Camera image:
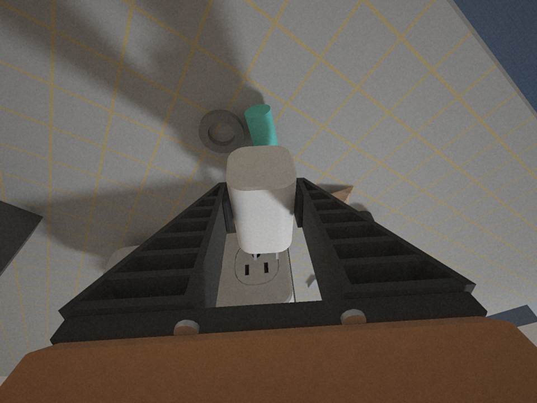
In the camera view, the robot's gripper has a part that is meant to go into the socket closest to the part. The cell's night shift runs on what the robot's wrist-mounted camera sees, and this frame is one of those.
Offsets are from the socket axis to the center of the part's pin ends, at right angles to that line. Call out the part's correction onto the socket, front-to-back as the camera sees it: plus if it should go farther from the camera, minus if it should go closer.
+2.3 mm
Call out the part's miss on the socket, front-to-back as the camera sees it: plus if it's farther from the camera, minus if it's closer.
-2.3 mm
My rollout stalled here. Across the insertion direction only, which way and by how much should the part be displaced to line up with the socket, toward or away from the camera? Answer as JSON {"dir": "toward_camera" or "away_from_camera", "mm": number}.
{"dir": "away_from_camera", "mm": 2.3}
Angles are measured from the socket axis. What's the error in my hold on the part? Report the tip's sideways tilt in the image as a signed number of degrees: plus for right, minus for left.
-6°
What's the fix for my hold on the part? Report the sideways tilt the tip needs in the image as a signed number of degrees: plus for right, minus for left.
6°
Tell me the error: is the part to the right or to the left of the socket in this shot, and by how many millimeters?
To the right, 8.2 millimeters
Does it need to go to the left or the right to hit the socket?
left
